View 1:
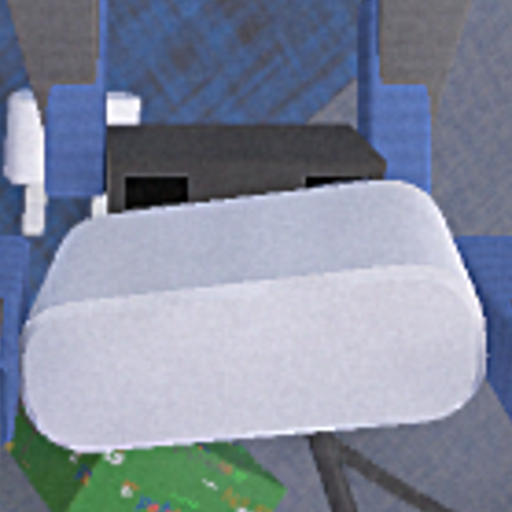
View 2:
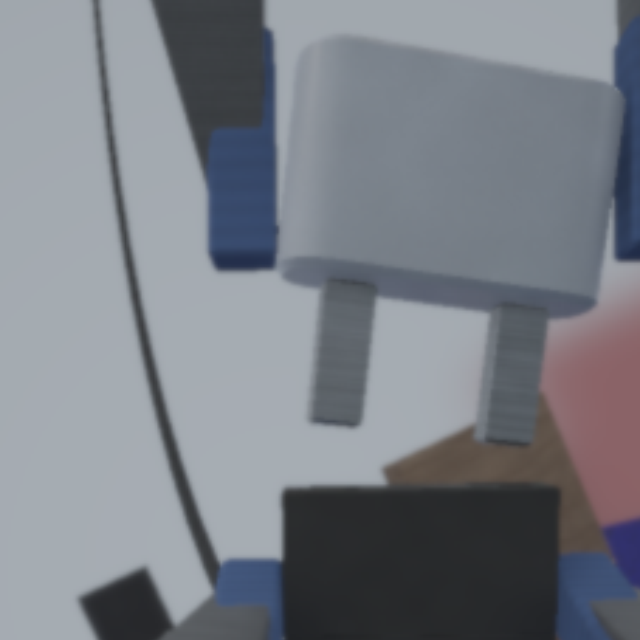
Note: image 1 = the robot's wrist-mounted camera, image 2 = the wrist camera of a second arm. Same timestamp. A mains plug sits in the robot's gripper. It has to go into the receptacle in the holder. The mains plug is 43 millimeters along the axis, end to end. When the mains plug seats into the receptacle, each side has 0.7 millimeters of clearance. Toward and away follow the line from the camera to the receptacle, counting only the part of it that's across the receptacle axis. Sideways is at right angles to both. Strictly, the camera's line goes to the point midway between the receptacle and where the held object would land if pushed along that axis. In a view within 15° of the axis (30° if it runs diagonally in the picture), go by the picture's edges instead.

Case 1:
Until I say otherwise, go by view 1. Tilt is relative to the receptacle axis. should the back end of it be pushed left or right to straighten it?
right
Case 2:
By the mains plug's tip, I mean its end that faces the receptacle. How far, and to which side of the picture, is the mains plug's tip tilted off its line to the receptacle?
8° to the right
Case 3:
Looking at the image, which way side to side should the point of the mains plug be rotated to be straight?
Left
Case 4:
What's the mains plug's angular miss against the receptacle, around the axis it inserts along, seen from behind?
10 degrees counterclockwise
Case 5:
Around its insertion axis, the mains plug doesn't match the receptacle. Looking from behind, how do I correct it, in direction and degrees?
Clockwise by 10°
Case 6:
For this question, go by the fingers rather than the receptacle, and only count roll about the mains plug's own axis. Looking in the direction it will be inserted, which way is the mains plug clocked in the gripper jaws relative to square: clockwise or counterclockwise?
Counterclockwise
